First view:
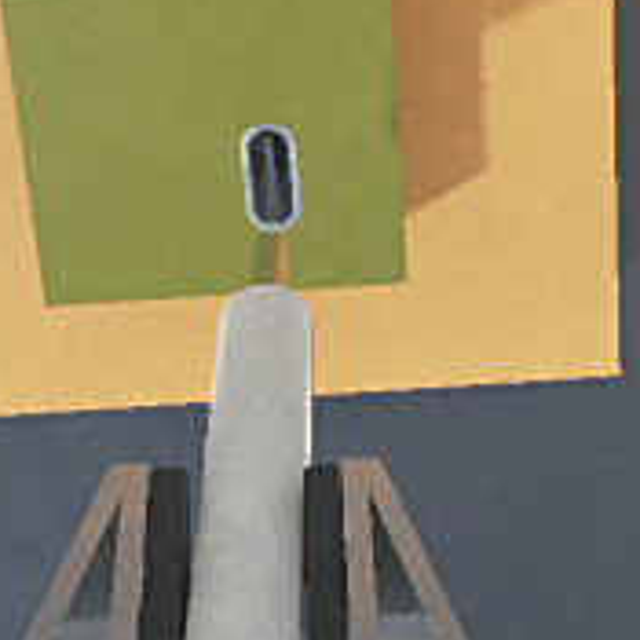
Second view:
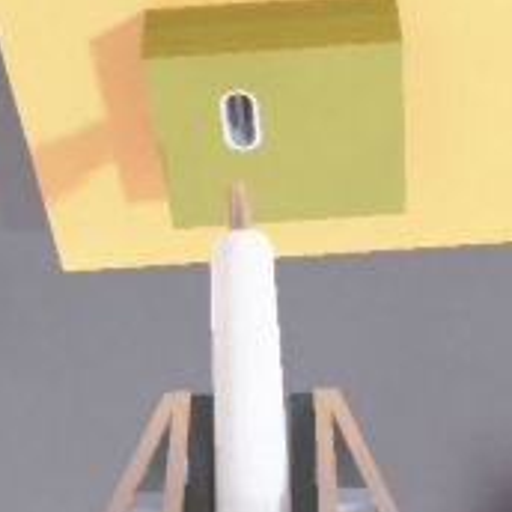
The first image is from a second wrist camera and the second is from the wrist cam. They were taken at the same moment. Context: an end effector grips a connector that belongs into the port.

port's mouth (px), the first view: (270, 177)
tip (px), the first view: (272, 277)
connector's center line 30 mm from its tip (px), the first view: (247, 609)
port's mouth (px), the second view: (240, 120)
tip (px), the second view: (238, 204)
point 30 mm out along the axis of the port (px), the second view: (239, 351)
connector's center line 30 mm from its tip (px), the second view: (251, 473)
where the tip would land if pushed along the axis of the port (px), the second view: (239, 121)
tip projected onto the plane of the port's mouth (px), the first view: (272, 176)
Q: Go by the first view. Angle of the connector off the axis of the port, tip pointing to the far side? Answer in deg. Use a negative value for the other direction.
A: 0.5
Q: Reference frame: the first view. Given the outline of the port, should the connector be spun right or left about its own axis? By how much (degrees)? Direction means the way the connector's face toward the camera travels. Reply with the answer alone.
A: left, 3.7°
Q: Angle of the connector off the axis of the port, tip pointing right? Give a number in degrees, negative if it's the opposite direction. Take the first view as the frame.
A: 2.5
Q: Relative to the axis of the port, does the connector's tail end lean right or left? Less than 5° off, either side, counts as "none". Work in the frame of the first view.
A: none
